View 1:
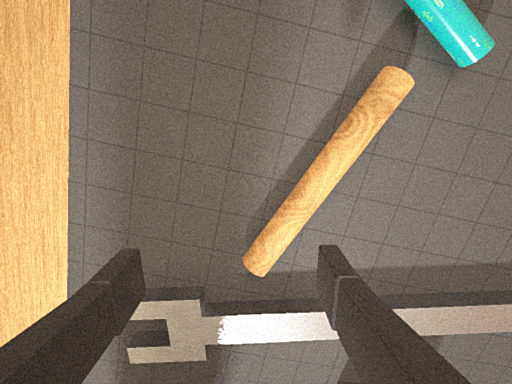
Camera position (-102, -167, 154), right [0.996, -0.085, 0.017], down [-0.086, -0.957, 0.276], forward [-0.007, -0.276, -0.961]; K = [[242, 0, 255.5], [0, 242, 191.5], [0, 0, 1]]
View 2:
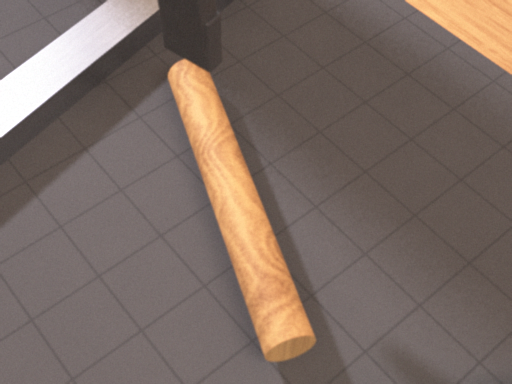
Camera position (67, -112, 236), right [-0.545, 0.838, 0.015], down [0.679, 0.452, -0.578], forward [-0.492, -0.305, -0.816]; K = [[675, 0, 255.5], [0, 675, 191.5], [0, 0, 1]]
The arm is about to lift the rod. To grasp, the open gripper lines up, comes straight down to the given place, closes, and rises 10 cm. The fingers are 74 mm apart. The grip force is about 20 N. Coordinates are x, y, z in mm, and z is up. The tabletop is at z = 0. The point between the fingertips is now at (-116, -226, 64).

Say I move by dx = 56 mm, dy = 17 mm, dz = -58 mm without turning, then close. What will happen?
It's held firmly, and lifts cleanly.

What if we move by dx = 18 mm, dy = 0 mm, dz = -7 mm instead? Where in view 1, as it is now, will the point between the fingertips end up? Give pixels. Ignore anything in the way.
(271, 257)

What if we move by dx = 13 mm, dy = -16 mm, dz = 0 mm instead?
(262, 298)

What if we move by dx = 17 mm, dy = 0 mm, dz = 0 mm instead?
(270, 266)

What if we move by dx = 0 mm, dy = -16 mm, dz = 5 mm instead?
(234, 310)
